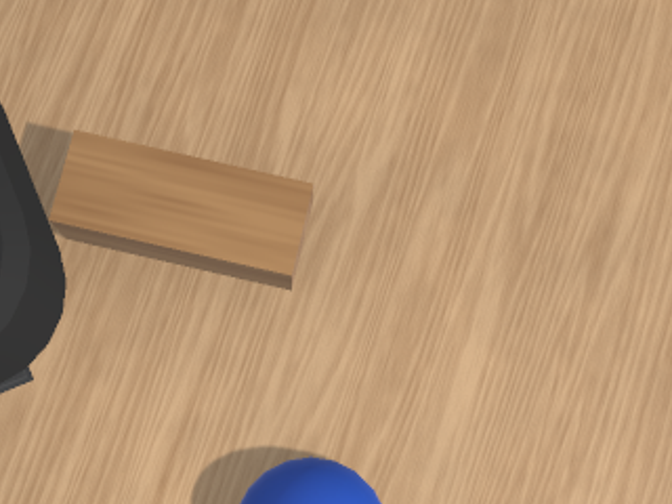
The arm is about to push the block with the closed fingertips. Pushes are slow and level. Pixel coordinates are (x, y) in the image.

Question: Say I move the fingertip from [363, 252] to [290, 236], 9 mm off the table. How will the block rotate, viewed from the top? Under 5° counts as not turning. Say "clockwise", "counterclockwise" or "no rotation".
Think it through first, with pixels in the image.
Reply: In the image, it goes mostly left.
The center of mass is at [186, 212].
The push's line passes through the center of mass.
Pushing left, through the center of mass, slides it with almost no turn.
Answer: no rotation
